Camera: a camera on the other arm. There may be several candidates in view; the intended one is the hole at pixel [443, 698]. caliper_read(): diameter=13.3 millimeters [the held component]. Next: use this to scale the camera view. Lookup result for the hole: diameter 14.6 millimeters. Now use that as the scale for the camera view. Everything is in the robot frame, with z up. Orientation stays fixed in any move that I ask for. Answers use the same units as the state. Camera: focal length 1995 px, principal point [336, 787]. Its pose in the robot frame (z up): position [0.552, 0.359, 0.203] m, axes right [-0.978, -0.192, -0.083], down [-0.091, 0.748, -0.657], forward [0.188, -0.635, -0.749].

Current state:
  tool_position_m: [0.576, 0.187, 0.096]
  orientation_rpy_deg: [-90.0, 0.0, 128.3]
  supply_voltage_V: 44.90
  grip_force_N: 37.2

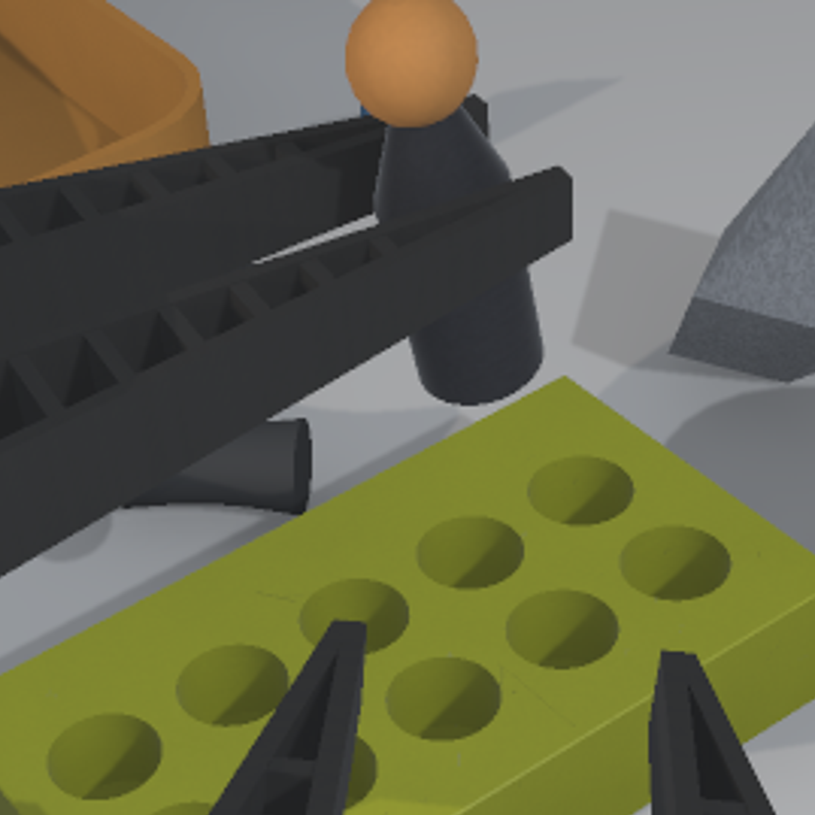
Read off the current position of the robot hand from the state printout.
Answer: [0.576, 0.187, 0.096]
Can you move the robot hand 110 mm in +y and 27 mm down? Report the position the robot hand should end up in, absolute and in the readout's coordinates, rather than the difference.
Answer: [0.576, 0.297, 0.069]
